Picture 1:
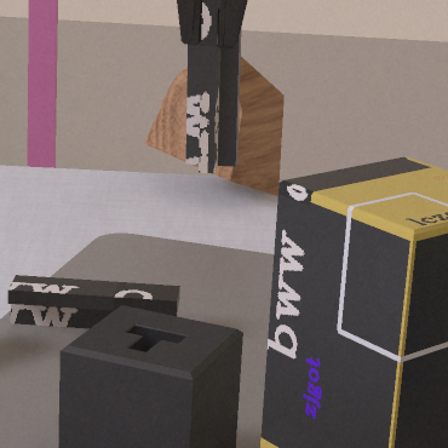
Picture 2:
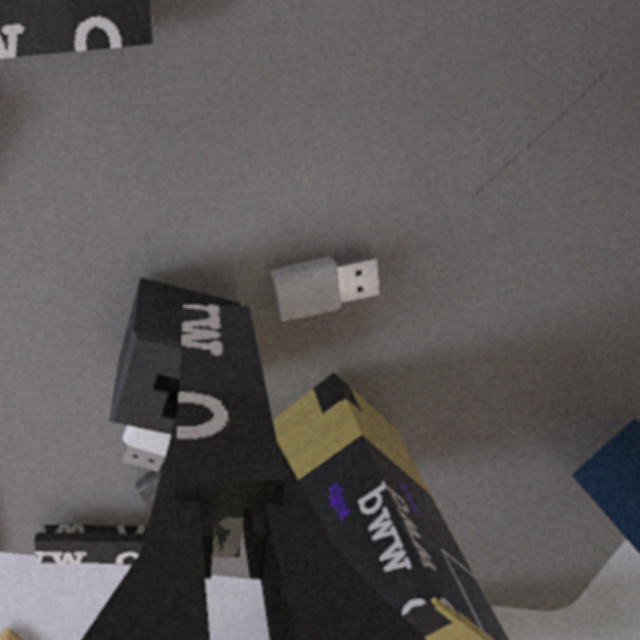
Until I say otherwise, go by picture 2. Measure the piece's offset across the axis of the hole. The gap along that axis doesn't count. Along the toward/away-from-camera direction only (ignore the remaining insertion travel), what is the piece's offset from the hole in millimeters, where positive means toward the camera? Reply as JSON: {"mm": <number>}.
{"mm": 37}
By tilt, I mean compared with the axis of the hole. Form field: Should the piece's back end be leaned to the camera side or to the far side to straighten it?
The back end should be leaned 2° to the far side.
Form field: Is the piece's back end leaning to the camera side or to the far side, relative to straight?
The back end leans 2° to the camera side.
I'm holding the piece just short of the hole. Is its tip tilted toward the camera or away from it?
Away from the camera.
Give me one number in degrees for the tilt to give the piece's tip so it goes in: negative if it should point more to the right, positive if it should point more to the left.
+2°
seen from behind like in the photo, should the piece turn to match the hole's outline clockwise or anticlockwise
clockwise
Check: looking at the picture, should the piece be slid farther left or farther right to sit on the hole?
Farther left
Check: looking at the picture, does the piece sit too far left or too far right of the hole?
Too far right
